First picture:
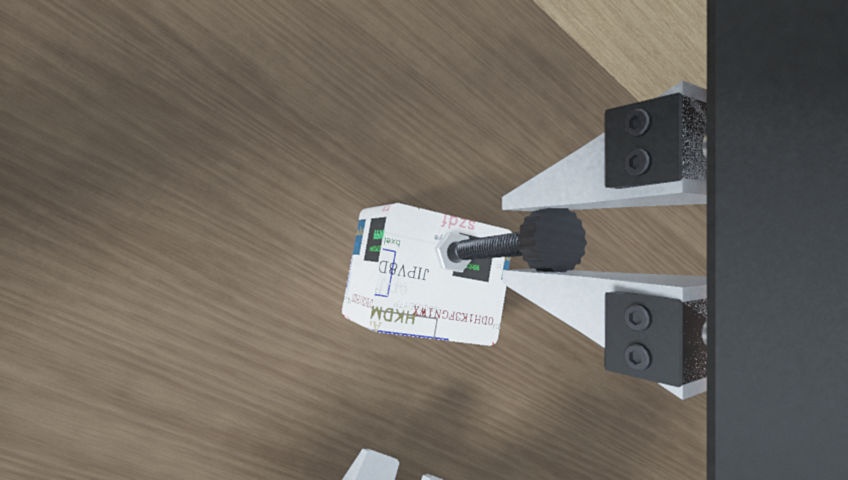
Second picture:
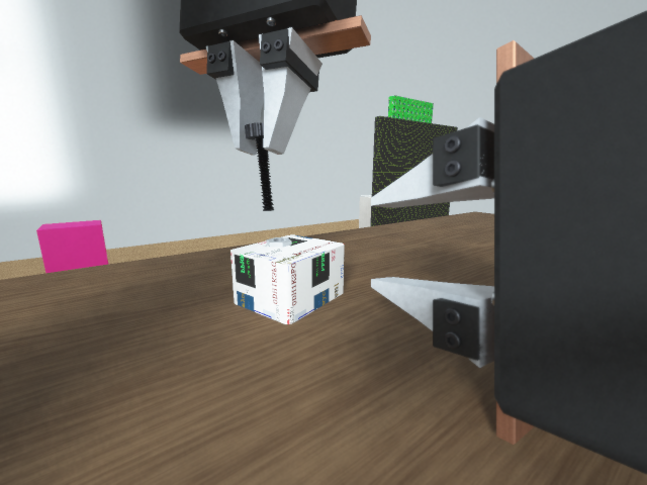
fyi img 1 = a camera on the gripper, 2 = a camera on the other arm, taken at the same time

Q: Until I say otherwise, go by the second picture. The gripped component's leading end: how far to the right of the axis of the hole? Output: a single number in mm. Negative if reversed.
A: -6.4

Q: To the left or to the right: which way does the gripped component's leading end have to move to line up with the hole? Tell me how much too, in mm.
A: 6.4 mm right

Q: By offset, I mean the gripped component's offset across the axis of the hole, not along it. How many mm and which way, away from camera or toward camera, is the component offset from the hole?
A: 6.9 mm toward the camera.

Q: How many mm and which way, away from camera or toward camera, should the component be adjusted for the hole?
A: 6.9 mm away from the camera.

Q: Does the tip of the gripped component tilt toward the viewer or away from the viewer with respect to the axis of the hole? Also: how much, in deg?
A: 3 degrees toward

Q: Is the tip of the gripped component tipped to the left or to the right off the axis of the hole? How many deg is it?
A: 3 degrees right

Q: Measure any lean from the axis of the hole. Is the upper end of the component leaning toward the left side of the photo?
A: Yes
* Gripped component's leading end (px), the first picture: (463, 250)
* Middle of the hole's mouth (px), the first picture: (456, 252)
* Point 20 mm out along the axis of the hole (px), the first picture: (481, 253)
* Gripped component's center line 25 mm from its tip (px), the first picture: (501, 245)
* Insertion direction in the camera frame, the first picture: [-0.43, 0.00, 0.90]
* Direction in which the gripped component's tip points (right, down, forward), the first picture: [-0.44, 0.08, 0.90]
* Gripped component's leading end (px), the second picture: (268, 210)
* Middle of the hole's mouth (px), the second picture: (278, 239)
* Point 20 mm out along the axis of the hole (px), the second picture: (278, 212)
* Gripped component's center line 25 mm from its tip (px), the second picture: (264, 172)
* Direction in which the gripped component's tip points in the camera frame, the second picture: [0.06, 0.98, 0.20]
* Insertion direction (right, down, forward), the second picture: [0.00, 0.97, 0.24]
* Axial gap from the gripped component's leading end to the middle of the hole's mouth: 21.9 mm
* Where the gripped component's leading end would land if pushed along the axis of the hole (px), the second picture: (269, 242)
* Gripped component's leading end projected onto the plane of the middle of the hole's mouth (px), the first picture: (437, 249)

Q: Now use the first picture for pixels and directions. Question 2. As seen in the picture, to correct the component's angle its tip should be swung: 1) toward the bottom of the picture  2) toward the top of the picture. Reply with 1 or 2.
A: 2
